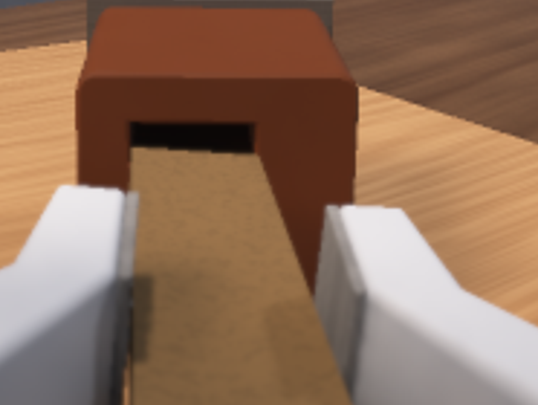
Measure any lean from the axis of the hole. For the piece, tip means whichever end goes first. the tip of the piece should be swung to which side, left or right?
right

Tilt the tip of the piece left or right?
Right

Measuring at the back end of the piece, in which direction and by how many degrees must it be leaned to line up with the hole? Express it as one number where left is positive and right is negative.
+2.4°

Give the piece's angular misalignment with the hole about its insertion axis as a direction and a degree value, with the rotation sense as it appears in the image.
clockwise 4.1 deg

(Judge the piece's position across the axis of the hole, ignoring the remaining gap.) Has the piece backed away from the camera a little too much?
Yes

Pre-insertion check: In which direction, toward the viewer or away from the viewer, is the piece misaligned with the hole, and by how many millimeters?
Away from the viewer, 1 mm

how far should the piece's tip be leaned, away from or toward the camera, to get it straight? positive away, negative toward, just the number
-2.5°
